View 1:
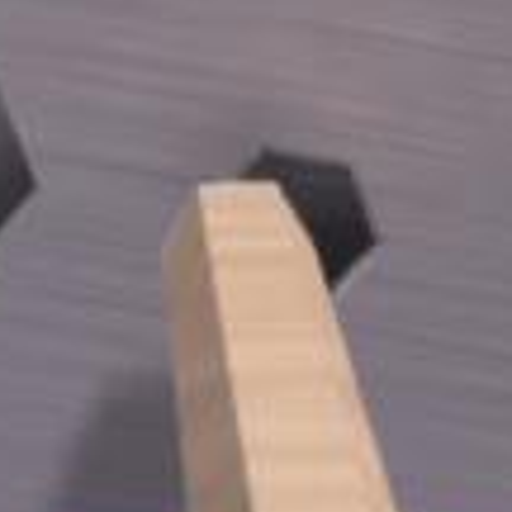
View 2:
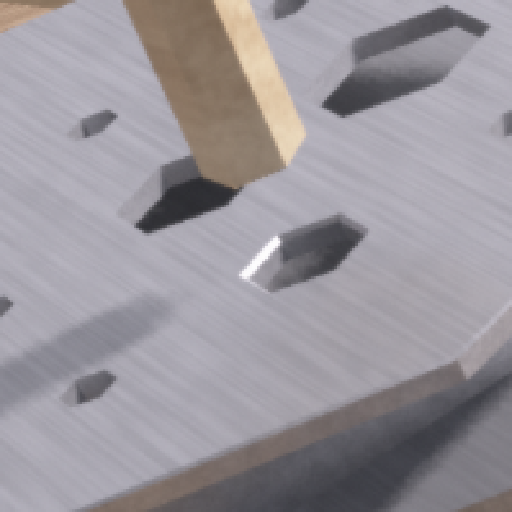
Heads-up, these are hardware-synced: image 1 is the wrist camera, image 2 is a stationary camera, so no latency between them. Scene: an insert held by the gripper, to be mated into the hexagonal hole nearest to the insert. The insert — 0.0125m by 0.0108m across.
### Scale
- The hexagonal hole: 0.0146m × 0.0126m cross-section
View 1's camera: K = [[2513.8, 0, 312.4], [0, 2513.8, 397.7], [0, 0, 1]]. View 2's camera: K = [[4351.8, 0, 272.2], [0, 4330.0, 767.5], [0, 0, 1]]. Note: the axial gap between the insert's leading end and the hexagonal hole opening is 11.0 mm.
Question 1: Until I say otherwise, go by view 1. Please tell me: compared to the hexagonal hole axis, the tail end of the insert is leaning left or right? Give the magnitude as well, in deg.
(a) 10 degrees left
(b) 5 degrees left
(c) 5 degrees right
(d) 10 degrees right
c

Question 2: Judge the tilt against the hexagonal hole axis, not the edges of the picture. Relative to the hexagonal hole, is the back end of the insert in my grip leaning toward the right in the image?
Yes

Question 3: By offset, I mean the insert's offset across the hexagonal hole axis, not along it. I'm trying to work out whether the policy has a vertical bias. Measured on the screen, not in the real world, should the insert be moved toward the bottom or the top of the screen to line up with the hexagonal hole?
Bottom

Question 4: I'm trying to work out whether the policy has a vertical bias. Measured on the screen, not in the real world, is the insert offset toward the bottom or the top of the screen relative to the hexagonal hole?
Top

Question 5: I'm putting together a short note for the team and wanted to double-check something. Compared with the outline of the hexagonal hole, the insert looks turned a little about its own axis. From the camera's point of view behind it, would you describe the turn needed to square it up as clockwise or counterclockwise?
Clockwise

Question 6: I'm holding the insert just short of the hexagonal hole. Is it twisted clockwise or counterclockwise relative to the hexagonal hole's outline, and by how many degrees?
Counterclockwise, 10 degrees.

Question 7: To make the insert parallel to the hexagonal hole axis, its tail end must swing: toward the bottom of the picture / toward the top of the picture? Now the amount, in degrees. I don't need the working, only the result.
up, 1 degree

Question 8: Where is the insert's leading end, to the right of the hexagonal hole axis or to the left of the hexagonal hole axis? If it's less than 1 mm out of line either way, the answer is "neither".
left

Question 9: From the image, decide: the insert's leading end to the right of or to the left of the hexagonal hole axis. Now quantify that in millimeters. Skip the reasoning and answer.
left, 5 mm
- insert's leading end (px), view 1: (236, 246)
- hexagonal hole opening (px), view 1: (293, 231)
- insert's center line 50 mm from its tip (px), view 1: (283, 469)
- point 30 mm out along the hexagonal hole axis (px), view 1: (290, 336)
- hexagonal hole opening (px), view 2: (304, 253)
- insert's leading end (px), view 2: (255, 157)
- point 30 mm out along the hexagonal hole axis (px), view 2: (196, 24)
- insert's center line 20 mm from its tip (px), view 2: (188, 8)
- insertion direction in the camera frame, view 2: [0.40, 0.77, 0.50]
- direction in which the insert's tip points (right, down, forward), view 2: [0.36, 0.73, 0.58]
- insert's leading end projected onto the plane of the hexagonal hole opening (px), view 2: (293, 238)
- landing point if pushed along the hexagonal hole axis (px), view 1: (240, 212)

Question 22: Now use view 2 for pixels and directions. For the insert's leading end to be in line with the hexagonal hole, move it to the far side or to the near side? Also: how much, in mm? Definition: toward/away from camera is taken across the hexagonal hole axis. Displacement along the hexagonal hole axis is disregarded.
near side, 5 mm

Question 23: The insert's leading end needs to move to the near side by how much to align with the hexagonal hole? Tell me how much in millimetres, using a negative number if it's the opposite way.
5
